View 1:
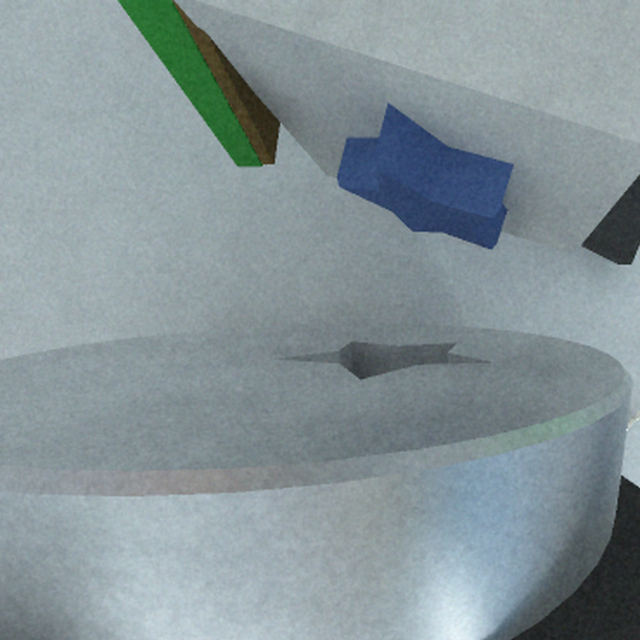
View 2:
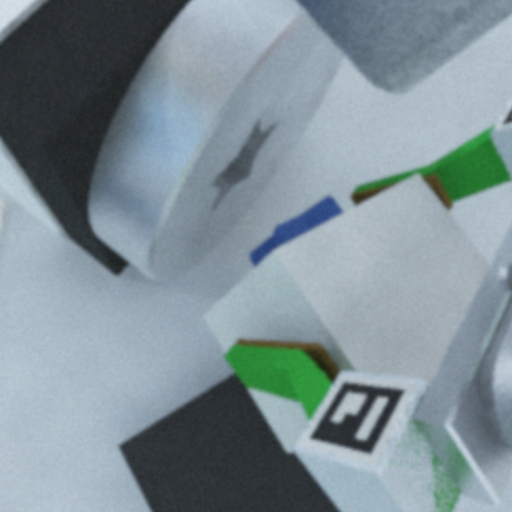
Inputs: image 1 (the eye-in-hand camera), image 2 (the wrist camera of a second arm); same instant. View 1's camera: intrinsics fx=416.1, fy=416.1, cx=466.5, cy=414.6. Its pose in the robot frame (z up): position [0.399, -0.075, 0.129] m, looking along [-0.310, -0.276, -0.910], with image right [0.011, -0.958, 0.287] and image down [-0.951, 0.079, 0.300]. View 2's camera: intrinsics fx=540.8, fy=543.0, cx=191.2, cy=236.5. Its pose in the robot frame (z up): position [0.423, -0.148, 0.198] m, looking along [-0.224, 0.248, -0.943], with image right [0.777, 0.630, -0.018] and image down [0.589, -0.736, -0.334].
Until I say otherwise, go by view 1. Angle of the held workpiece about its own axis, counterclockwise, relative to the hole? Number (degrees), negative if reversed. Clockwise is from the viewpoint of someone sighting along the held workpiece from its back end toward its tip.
-21.0
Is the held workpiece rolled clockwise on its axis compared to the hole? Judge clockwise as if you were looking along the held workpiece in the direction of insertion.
yes
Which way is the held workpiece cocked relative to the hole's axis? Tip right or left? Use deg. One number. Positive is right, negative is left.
-18.3
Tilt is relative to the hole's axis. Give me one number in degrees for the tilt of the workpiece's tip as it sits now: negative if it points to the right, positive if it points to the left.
+18.3°
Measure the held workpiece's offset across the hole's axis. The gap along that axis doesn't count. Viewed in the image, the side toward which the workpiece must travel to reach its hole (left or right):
Left
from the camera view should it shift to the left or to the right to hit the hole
to the left
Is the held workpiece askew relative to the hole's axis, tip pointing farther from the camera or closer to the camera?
closer
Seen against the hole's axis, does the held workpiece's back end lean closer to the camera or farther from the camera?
farther
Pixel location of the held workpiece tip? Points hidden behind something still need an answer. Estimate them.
[423, 214]
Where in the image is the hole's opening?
[389, 354]
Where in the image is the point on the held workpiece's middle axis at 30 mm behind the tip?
[481, 13]
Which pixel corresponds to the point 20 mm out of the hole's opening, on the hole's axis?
[383, 229]
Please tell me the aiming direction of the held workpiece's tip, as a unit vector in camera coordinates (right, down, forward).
[-0.30, 0.94, 0.14]
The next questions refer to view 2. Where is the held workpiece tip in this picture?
[291, 225]
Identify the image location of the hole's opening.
[241, 164]
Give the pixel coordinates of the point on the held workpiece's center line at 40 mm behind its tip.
[378, 349]
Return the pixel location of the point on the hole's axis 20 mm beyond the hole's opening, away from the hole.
[297, 203]
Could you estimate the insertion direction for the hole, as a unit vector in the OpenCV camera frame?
[-0.78, -0.59, 0.22]
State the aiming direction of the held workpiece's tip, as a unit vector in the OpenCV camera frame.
[-0.53, -0.82, 0.23]
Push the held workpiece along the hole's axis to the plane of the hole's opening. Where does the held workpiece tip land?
[228, 179]
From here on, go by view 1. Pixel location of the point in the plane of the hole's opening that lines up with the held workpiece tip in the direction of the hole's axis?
[426, 353]
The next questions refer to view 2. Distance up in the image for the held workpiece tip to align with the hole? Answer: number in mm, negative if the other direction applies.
6
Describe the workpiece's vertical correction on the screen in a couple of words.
Move it up
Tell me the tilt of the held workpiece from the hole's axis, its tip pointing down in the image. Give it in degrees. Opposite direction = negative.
-19.1
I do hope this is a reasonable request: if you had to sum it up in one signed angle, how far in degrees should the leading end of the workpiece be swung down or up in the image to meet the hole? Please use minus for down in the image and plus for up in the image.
-19.1°
